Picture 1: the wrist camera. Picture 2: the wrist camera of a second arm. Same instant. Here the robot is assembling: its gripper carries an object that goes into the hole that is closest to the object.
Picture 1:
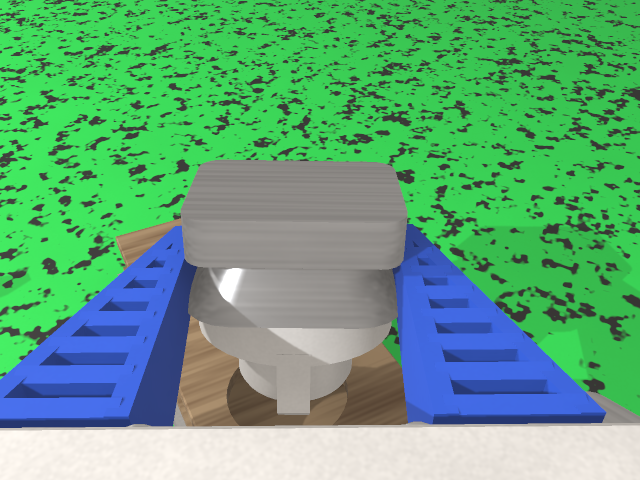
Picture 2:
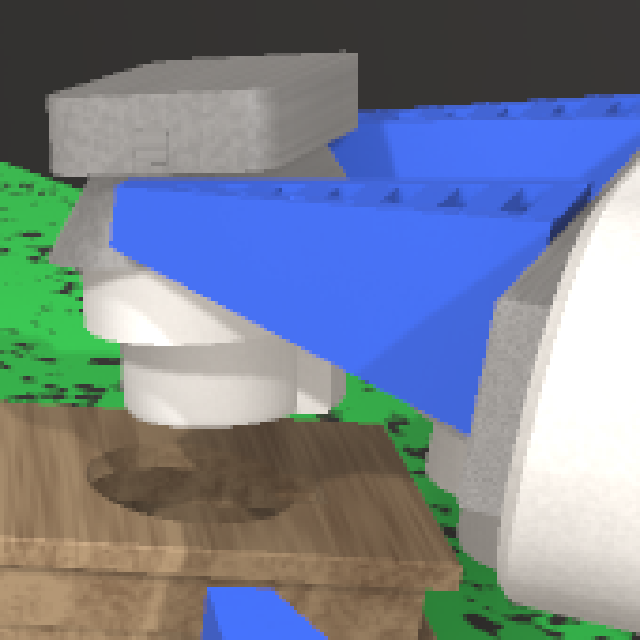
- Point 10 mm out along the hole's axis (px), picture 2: [199, 413]
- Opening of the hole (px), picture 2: [190, 481]
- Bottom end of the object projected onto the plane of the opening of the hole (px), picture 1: [297, 396]
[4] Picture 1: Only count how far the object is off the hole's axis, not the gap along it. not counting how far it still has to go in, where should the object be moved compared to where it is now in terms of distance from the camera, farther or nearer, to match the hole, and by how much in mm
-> farther, 2 mm
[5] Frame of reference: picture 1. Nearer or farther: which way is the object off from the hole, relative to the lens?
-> Nearer
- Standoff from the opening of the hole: 11 mm
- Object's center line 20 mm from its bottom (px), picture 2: [213, 257]
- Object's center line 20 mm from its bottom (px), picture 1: [295, 290]
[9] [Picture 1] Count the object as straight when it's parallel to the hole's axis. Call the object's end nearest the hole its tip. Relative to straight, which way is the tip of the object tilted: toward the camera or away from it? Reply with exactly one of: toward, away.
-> toward
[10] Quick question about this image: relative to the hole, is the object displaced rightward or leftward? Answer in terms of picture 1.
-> It's displaced rightward.
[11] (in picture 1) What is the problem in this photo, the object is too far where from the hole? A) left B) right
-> B
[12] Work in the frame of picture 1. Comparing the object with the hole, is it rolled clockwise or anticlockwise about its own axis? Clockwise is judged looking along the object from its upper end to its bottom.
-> Clockwise
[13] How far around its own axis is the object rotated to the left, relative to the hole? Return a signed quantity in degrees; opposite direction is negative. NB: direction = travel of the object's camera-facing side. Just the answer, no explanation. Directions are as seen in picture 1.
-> 26.5
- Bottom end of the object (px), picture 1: [295, 365]
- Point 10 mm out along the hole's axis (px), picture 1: [285, 362]
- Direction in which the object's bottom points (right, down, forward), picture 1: [-0.02, 0.88, 0.47]
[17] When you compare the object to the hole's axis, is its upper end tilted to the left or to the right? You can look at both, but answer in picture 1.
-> Right
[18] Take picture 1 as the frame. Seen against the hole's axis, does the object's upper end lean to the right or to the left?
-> Right
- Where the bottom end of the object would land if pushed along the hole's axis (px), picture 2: [207, 479]
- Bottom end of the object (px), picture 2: [218, 403]
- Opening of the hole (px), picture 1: [287, 390]
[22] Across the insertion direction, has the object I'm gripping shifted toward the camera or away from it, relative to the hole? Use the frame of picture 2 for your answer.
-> It has shifted away from the camera.
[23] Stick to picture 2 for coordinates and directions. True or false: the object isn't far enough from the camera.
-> False
